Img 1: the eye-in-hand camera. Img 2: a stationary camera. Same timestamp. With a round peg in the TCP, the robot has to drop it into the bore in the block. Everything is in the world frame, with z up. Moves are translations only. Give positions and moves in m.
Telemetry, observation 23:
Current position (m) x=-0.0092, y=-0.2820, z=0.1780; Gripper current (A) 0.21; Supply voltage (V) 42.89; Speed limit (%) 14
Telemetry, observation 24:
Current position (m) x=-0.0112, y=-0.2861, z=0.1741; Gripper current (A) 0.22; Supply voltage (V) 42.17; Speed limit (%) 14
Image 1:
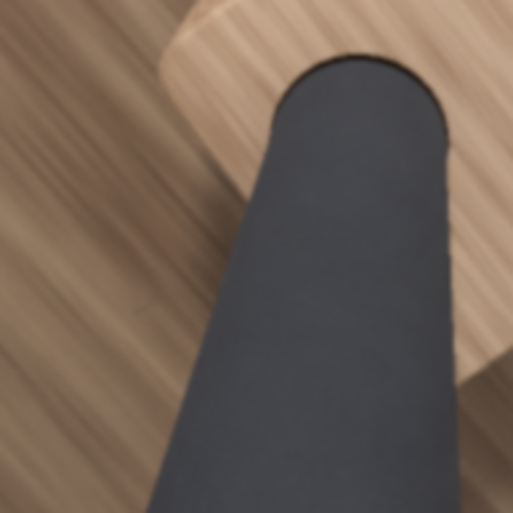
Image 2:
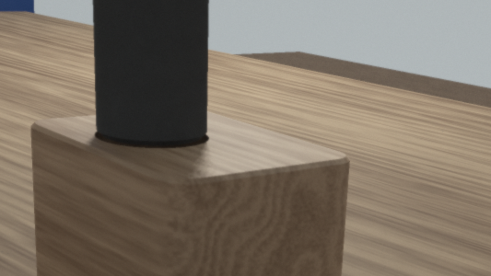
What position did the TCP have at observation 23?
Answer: x=-0.0092, y=-0.2820, z=0.1780
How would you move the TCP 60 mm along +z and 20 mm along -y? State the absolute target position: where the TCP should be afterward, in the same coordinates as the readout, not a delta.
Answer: x=-0.0112, y=-0.3061, z=0.2341
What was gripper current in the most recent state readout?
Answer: 0.22 A
